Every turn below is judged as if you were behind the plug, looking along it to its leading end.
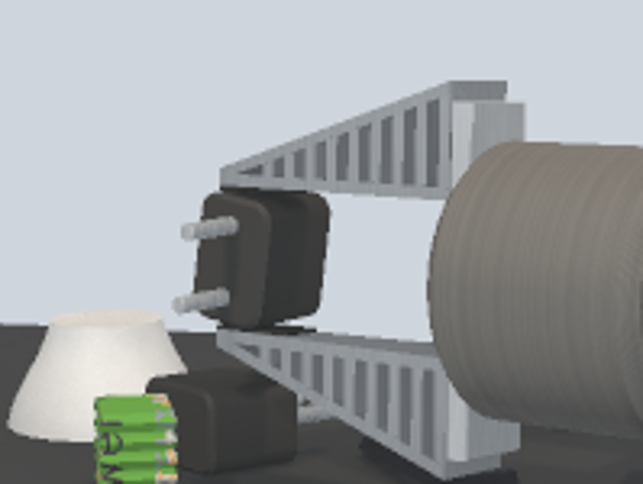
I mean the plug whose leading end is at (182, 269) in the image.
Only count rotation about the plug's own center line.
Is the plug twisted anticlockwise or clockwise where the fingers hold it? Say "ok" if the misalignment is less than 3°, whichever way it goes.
Anticlockwise
